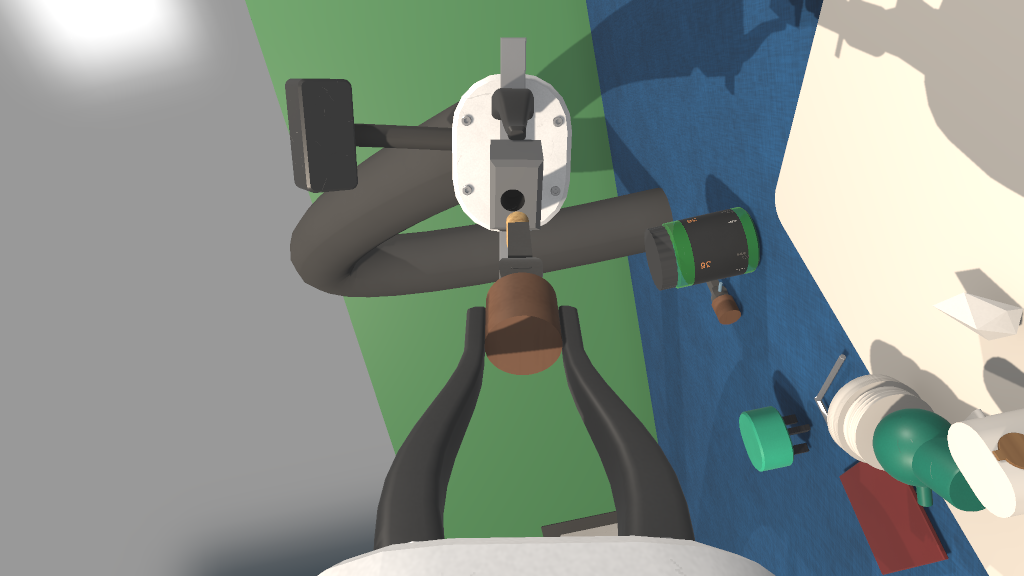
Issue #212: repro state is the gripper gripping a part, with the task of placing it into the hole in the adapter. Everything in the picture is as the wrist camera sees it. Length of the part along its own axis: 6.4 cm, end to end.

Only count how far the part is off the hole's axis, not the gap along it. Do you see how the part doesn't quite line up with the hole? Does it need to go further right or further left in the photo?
It needs to go further left.
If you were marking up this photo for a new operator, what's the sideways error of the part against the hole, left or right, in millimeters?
Right, 1.3 mm
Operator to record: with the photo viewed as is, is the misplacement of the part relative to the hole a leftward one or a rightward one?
Rightward
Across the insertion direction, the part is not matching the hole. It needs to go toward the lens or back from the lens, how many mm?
Toward the lens, 1.0 mm.
